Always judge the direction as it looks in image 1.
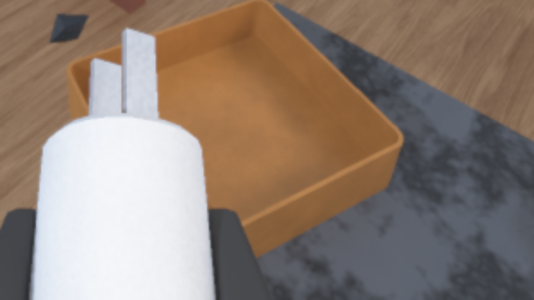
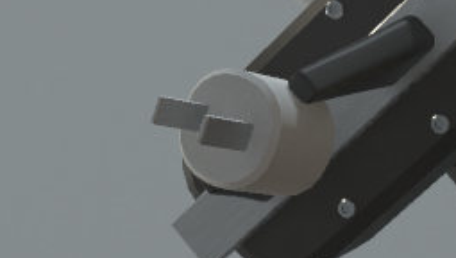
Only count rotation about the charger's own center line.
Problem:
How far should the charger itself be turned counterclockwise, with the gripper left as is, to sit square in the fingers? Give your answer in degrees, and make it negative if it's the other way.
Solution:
30.0
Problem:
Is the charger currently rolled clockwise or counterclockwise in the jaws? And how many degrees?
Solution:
Clockwise, 30.0°
